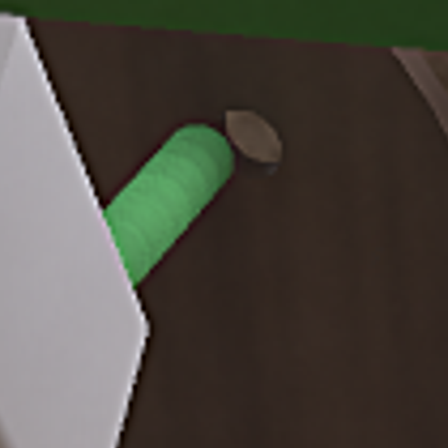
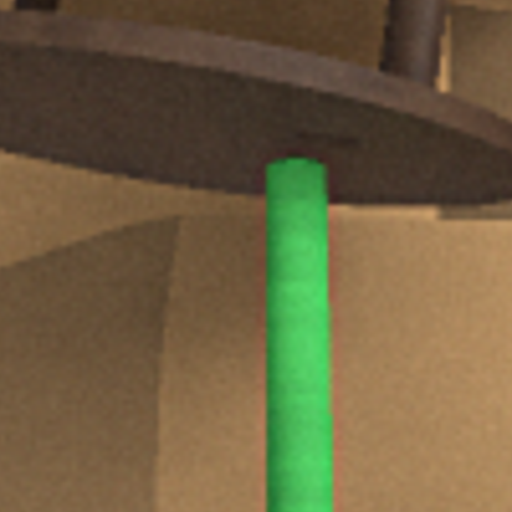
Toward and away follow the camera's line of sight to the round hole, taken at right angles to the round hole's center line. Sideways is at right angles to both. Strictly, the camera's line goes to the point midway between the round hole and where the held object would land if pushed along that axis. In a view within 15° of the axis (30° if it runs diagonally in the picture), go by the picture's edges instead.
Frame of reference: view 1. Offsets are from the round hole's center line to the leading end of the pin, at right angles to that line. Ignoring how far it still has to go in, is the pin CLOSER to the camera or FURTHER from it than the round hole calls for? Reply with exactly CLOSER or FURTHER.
FURTHER

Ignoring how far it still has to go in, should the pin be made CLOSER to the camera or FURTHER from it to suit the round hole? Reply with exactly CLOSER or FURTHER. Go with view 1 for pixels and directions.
CLOSER

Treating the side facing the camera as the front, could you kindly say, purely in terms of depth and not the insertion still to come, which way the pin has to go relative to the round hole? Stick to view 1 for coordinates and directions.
Toward the front

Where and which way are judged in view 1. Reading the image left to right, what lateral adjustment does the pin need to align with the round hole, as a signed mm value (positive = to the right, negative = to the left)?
+2.0 mm

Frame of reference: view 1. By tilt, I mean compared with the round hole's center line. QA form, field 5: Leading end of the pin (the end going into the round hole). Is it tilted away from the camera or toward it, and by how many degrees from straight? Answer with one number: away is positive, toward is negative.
14°
